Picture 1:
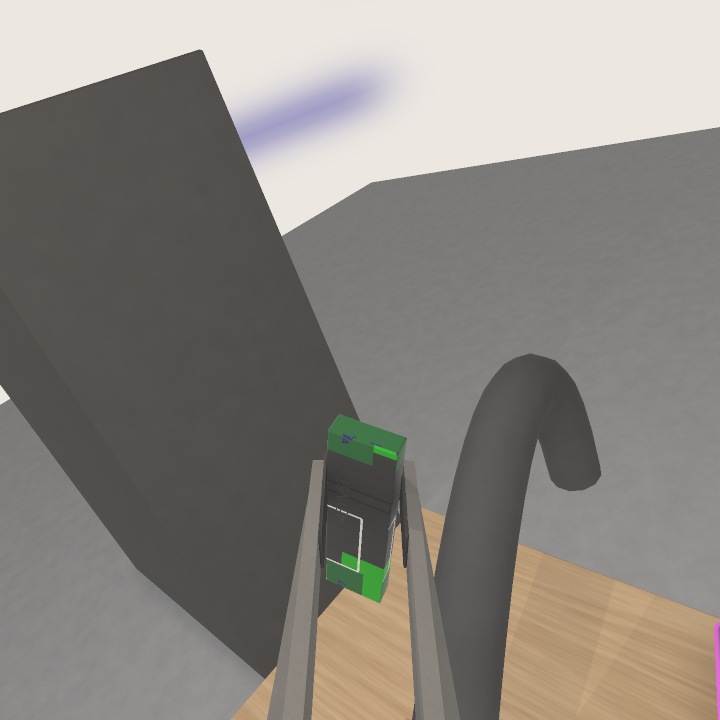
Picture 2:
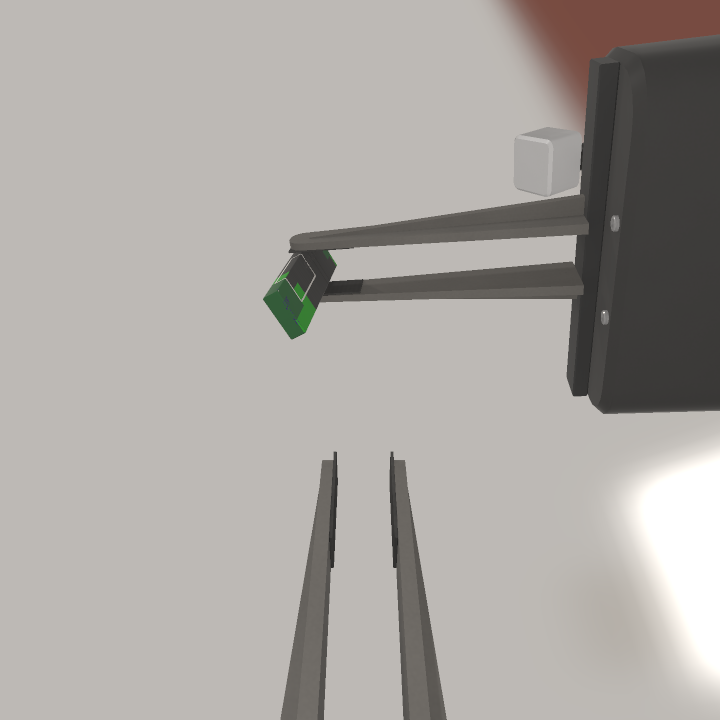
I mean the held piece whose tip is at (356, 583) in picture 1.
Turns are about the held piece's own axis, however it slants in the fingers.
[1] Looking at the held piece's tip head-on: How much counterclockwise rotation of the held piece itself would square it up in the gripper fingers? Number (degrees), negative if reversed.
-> -24.1

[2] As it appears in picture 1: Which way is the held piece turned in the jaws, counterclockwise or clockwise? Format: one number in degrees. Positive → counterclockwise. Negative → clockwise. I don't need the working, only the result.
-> -24.1

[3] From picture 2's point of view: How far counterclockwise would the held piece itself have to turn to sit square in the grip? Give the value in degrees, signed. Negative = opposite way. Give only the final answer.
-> -24.1
